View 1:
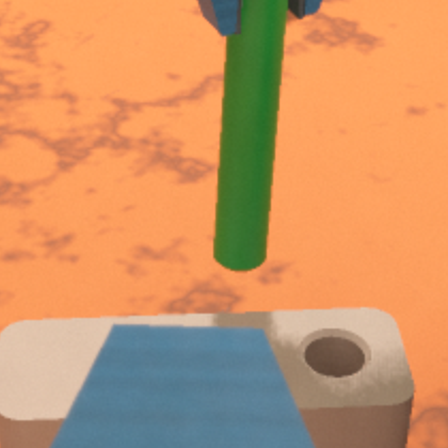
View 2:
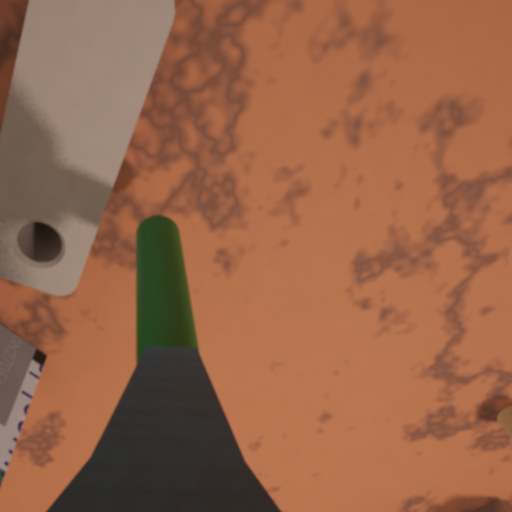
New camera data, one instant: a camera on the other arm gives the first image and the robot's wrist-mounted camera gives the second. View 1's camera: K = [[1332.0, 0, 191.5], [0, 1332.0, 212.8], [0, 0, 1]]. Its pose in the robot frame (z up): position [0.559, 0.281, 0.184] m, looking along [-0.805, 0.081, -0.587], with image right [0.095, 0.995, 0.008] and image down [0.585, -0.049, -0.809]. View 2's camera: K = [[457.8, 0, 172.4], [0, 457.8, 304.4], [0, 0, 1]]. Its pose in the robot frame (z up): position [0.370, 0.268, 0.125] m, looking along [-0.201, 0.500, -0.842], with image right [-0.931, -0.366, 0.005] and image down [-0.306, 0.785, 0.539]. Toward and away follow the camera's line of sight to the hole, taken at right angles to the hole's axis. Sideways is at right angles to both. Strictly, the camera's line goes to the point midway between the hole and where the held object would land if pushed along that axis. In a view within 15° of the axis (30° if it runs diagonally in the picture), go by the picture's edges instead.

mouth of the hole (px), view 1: [334, 352]
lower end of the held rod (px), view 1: [239, 260]
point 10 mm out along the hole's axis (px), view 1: [338, 309]
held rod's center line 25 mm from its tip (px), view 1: [247, 147]
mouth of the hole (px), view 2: [38, 244]
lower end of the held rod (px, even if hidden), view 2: [157, 232]
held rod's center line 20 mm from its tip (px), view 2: [161, 279]
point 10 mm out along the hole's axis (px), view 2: [27, 263]
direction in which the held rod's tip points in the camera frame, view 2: [-0.07, -0.60, 0.80]
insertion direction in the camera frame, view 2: [-0.01, -0.54, 0.84]
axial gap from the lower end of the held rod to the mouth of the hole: 1.7 mm
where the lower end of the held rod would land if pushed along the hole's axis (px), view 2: [157, 229]
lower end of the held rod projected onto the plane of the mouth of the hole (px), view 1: [238, 267]
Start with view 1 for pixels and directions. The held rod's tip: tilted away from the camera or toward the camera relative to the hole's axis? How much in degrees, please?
5 degrees toward
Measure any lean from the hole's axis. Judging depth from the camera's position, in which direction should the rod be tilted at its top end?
Toward the camera's position
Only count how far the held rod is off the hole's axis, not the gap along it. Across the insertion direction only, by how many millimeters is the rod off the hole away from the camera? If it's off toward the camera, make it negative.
+22.7 mm
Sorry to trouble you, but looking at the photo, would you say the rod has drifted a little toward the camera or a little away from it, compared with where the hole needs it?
away
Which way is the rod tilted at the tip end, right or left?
Left
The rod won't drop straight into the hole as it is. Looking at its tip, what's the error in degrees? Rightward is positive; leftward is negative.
-2°
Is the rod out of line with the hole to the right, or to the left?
left
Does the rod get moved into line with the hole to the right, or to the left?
right
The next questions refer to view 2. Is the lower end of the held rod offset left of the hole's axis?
no
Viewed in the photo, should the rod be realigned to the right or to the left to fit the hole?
Left
